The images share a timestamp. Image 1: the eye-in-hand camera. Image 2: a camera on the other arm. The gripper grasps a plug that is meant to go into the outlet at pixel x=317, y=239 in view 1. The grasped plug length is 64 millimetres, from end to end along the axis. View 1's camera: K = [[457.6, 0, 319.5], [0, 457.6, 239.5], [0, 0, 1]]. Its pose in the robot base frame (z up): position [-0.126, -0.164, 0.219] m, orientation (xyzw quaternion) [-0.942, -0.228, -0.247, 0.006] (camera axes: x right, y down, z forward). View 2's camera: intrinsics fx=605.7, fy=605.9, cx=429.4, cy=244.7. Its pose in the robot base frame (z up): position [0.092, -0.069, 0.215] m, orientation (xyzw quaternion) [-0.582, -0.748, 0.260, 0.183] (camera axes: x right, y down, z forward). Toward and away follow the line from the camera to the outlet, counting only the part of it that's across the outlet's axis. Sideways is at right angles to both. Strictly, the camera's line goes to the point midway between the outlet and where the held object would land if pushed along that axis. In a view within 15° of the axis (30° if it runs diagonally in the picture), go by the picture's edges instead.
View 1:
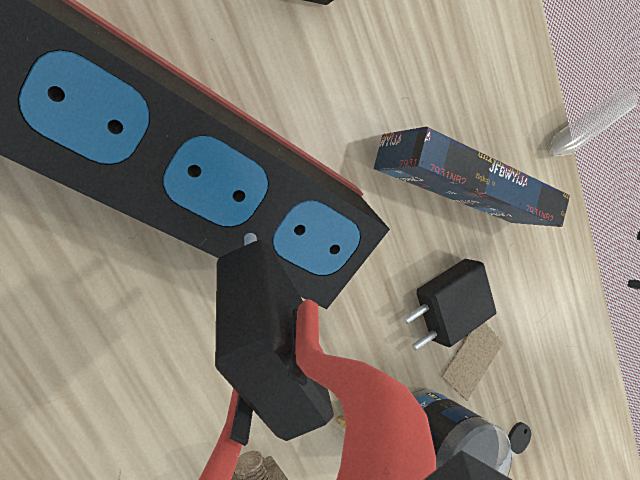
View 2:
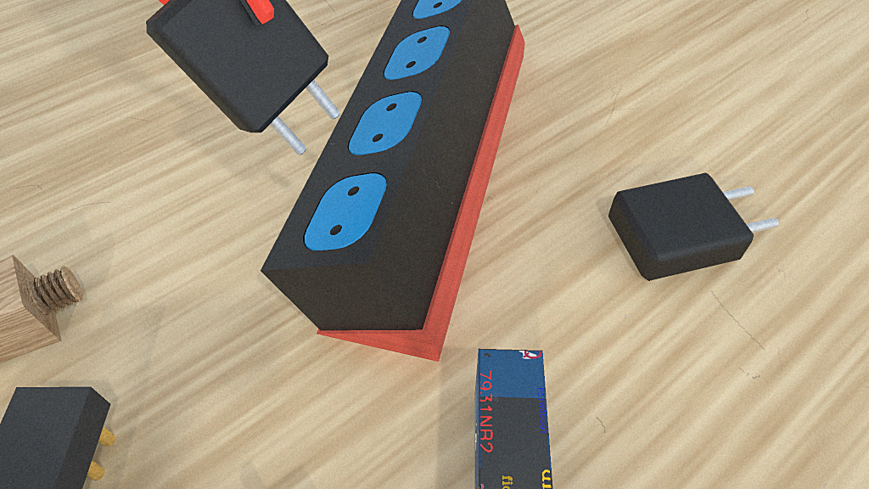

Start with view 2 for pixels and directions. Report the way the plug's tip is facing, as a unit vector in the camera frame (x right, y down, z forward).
[0.52, 0.62, 0.59]

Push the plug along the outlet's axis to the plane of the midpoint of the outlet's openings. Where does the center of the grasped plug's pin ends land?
[343, 167]

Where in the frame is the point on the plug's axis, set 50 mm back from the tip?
[223, 22]

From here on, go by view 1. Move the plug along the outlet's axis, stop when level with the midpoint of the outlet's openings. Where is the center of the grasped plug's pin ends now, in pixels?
[255, 234]

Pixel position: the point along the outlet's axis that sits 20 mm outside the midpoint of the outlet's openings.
[330, 263]

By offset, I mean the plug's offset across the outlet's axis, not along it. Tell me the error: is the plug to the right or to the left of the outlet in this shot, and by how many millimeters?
To the left, 23 millimeters

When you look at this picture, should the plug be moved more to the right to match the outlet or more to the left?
right

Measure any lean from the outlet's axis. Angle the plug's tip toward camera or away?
away

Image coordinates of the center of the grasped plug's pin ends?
[262, 256]

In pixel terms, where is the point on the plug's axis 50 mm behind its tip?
[274, 357]

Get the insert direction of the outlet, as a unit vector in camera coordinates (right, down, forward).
[-0.25, -0.46, 0.85]

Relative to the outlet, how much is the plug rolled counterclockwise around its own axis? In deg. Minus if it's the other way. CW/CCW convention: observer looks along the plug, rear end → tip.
-29

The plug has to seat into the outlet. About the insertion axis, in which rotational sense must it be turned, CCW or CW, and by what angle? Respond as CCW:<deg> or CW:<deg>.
CCW:29

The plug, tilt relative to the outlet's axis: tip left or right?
right

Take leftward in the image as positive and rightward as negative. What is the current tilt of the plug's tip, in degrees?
-6°

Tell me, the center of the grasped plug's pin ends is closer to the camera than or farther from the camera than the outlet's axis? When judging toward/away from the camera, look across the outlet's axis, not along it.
closer

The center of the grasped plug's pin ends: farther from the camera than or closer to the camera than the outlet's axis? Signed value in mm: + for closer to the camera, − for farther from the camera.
14

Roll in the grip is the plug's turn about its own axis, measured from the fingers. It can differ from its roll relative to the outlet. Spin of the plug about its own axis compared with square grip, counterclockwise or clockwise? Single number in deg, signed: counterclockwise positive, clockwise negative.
-29

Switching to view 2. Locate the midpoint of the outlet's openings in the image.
[344, 210]

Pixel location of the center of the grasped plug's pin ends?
[319, 133]

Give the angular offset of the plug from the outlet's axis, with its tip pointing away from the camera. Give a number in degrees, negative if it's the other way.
-5

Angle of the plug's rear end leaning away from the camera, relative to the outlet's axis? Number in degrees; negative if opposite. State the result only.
5

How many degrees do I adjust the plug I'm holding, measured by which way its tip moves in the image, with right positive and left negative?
-5°
